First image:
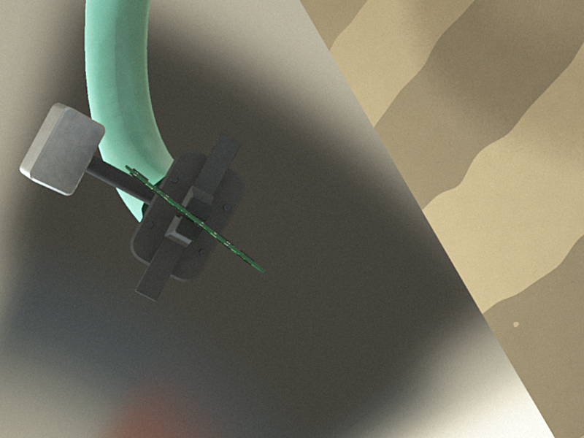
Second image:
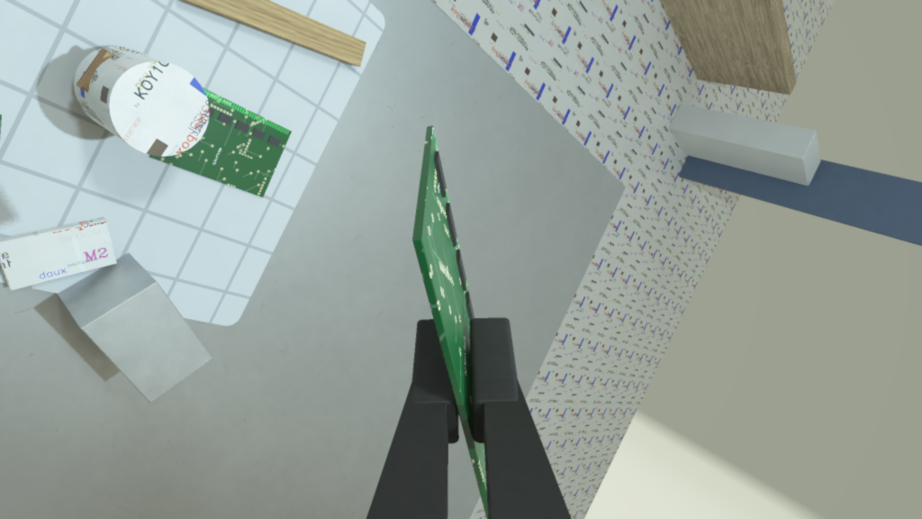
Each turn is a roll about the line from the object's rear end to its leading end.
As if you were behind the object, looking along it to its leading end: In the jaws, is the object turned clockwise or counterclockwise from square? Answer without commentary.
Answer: Counterclockwise

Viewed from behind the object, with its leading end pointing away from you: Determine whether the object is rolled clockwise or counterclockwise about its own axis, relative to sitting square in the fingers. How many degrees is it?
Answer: Counterclockwise, 9 deg

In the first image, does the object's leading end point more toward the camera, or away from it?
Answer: Toward

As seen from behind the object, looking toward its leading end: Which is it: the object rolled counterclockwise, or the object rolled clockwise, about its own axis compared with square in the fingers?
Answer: Counterclockwise

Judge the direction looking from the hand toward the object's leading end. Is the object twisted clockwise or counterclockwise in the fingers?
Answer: Counterclockwise
